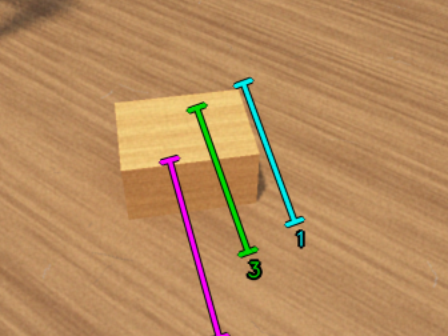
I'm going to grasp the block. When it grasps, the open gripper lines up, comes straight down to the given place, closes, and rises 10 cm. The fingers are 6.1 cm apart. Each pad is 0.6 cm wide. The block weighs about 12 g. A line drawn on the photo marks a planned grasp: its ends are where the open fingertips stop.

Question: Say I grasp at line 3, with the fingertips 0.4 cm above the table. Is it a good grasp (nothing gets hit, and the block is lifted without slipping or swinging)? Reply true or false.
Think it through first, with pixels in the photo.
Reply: Open fingertips: (196, 107) and (248, 252)
Way in: clear.
The fingers overlap it by 1.6 cm from their tips.
Width at the pads: 2.9 cm
Once gripped, the pads press on it about 5° from head-on.
Weight: about 12 g
Center of mass: (185, 152), 0.9 cm horizontally from the middle of where it's gripped
The pads can hold that.
Answer: true
